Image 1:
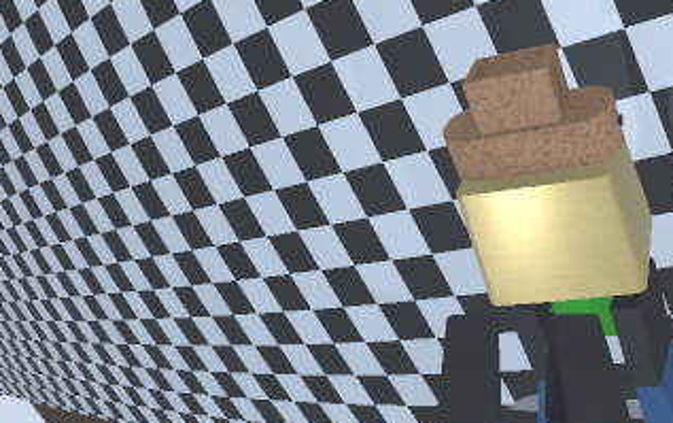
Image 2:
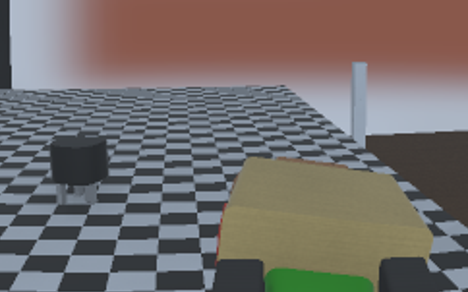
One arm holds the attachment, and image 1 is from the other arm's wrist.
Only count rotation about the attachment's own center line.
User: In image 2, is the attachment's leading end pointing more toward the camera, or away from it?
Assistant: away
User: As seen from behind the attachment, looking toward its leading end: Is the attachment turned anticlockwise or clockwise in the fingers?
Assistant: clockwise
